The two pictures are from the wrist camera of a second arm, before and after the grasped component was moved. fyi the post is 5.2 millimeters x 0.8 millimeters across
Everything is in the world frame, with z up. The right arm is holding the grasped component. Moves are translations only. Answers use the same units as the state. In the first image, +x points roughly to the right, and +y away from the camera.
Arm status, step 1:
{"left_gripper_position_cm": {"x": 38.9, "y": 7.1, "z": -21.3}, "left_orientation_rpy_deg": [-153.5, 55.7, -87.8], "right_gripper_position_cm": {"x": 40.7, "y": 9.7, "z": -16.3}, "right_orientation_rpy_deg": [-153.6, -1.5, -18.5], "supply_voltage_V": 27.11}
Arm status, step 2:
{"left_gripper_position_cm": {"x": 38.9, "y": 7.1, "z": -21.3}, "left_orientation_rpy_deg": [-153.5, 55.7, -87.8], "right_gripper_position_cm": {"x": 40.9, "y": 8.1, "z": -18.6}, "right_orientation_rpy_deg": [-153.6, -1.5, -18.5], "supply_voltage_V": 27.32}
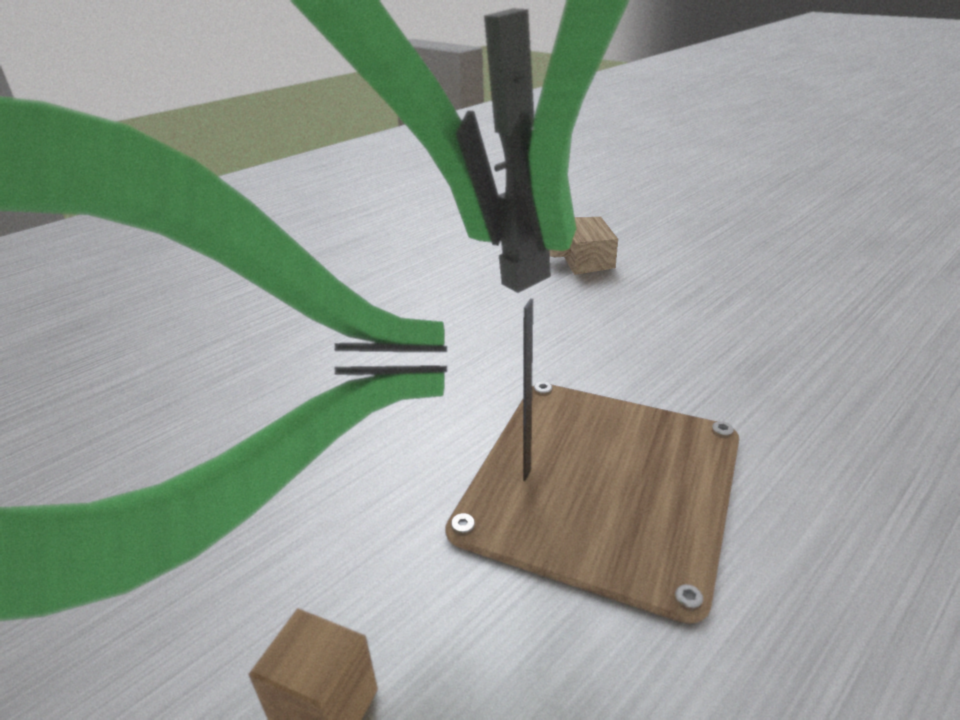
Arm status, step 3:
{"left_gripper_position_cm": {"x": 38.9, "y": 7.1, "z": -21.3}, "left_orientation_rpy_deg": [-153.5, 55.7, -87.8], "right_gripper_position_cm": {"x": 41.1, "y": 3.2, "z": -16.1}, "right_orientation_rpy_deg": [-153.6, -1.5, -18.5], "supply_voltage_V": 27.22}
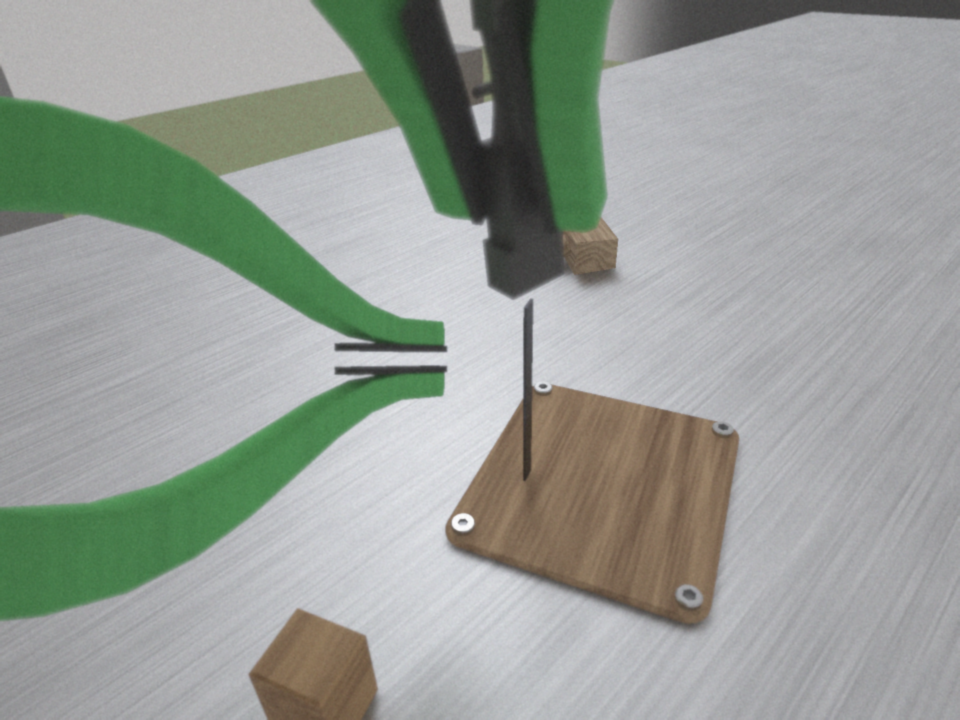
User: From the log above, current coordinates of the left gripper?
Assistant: {"x": 38.9, "y": 7.1, "z": -21.3}
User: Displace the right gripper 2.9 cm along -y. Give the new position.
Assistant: {"x": 41.1, "y": 0.3, "z": -16.1}
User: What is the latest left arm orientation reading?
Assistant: [-153.5, 55.7, -87.8]
